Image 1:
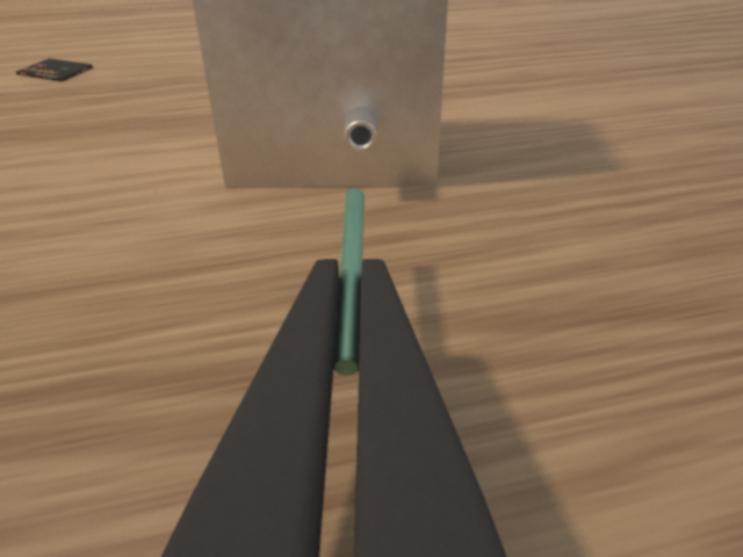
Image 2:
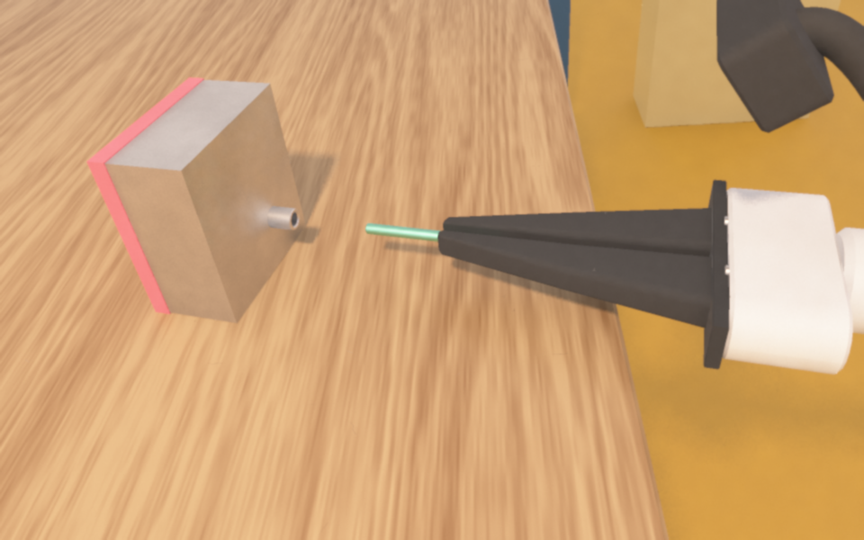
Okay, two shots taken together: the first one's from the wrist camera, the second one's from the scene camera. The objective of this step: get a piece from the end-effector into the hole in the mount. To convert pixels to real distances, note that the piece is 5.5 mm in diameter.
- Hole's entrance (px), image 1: (360, 136)
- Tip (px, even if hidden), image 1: (355, 195)
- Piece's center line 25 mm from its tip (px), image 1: (352, 245)
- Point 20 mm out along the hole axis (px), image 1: (359, 164)
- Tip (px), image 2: (367, 228)
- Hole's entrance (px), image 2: (295, 219)
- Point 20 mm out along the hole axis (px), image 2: (331, 223)
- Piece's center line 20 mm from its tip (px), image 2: (405, 232)
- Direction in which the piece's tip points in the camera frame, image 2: [-0.95, -0.12, 0.28]
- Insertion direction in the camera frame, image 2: [-0.95, -0.12, 0.28]
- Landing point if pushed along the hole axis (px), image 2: (294, 220)
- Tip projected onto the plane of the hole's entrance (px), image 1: (358, 136)
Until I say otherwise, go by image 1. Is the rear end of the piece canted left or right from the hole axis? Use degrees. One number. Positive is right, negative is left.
0
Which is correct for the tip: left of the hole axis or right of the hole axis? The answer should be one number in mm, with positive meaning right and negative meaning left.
-0.9
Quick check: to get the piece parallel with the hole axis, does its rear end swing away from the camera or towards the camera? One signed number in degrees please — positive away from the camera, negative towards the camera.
0
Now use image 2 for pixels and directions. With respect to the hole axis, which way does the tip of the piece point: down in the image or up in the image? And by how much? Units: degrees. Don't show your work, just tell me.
0°
